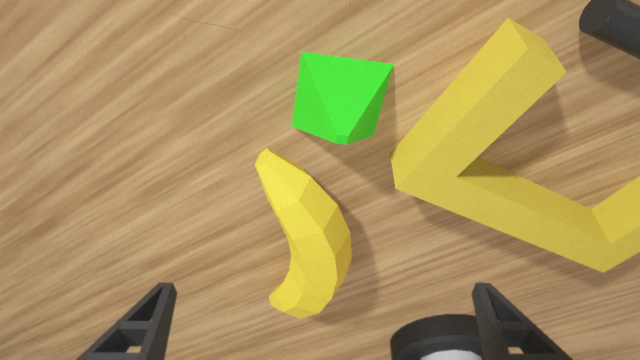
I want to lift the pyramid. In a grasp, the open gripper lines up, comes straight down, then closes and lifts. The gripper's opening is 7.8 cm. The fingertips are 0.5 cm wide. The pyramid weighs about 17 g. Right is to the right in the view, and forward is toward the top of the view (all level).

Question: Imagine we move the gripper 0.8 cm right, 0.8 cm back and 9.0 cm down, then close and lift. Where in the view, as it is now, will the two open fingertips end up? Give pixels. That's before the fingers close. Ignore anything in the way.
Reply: [249, 108] and [438, 108]

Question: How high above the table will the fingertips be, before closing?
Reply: 2.0 cm

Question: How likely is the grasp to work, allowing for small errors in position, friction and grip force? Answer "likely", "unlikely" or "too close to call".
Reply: too close to call

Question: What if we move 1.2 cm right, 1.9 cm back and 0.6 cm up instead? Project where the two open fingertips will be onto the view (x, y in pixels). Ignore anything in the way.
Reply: [227, 341] and [504, 342]

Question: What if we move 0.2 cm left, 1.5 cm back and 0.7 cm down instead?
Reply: [184, 293] and [447, 294]

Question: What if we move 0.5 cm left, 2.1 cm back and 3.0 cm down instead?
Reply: [195, 242] and [424, 242]

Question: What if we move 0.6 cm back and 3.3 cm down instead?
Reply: [202, 206] and [445, 206]
